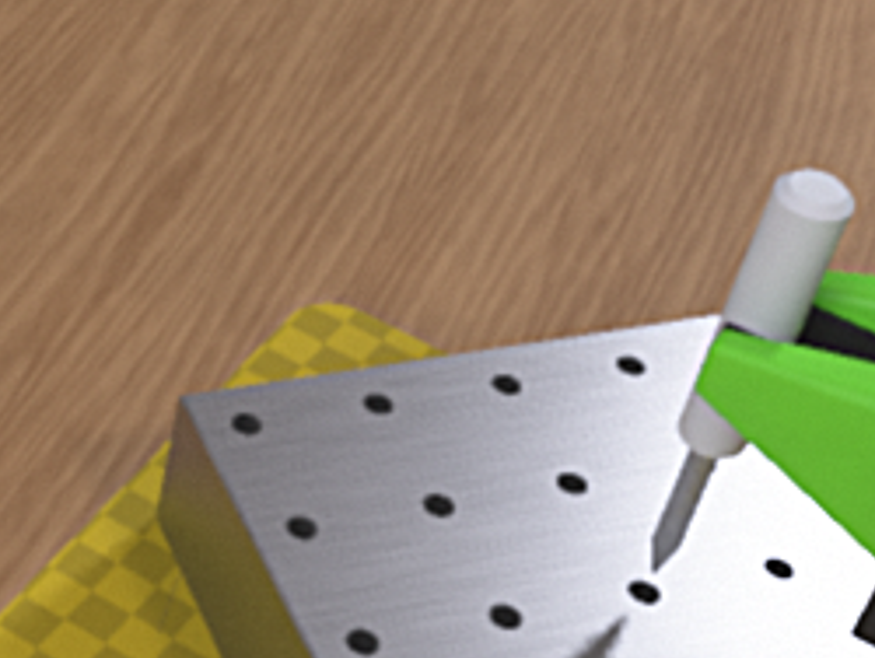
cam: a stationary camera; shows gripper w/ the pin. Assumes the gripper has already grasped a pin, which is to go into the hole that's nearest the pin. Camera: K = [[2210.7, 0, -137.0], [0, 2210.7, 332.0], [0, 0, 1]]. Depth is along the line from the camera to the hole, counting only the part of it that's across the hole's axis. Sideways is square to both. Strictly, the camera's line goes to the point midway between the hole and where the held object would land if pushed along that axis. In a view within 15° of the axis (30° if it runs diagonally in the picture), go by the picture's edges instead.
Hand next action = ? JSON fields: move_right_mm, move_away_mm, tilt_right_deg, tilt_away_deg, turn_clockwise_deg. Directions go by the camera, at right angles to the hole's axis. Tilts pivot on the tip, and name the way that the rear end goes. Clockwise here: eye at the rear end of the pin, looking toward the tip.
{"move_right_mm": -0.1, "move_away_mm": -0.2, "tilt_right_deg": 0, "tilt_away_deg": 0, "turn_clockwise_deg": 0}
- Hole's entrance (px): (644, 592)
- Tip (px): (653, 572)
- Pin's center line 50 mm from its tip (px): (727, 398)
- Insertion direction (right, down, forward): [-0.05, 0.74, 0.67]
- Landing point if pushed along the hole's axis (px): (644, 592)
